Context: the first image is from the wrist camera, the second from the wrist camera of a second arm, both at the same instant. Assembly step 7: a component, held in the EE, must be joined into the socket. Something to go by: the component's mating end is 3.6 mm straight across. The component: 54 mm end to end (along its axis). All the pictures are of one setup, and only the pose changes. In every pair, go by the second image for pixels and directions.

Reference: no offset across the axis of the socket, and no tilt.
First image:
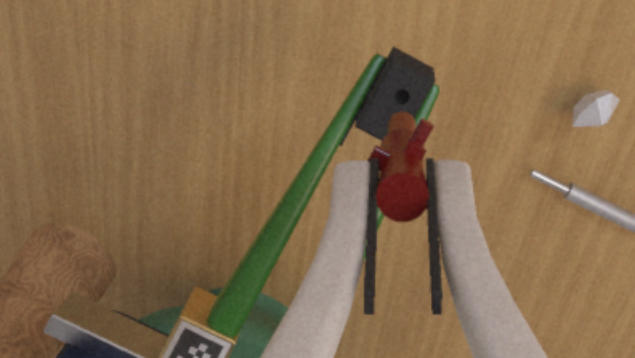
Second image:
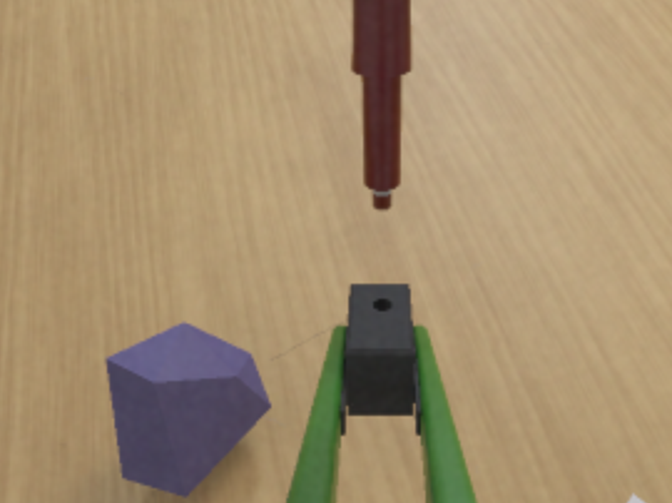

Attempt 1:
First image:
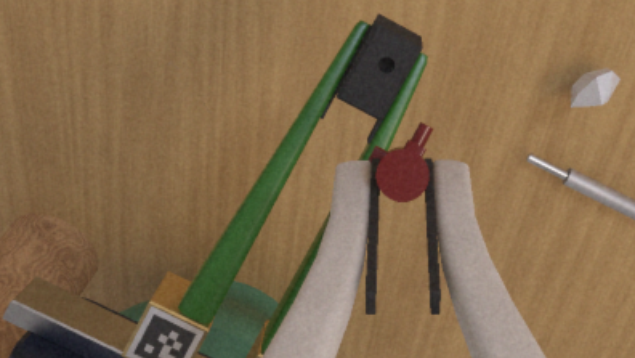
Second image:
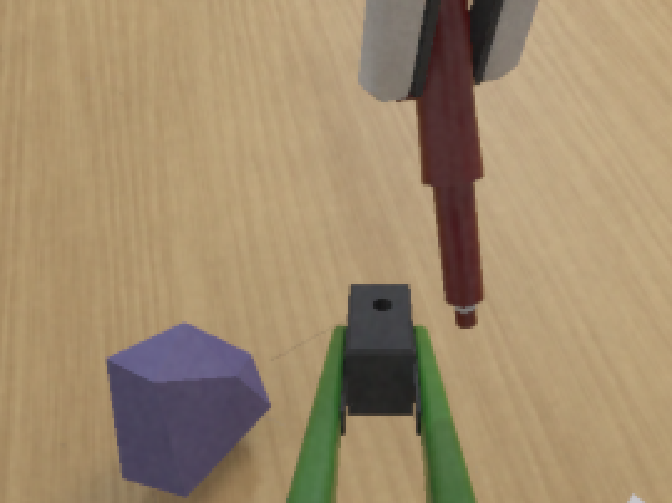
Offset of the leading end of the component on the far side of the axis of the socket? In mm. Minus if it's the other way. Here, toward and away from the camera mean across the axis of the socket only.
-17
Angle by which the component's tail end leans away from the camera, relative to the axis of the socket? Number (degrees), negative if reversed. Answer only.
+14
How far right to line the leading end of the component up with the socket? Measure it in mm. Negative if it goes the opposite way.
-16
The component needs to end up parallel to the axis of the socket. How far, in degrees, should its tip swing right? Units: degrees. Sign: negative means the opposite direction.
-9
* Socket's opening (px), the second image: (382, 304)
